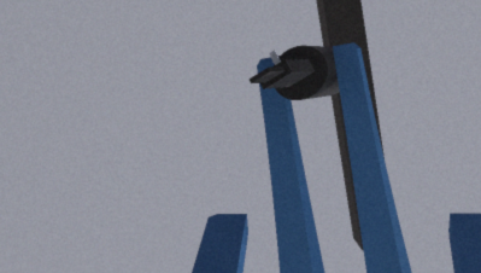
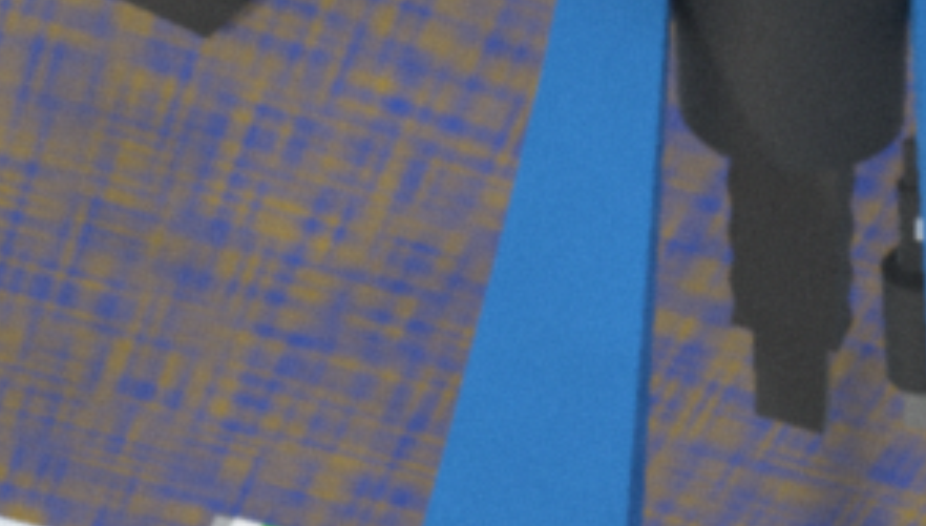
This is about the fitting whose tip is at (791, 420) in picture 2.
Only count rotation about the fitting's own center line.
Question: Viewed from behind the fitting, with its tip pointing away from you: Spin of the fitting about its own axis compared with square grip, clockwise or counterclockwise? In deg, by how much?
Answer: clockwise, 20 degrees
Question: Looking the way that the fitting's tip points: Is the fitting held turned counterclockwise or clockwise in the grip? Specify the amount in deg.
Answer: clockwise, 20 degrees
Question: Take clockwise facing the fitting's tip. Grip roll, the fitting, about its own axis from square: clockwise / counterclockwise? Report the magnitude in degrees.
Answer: counterclockwise, 20 degrees
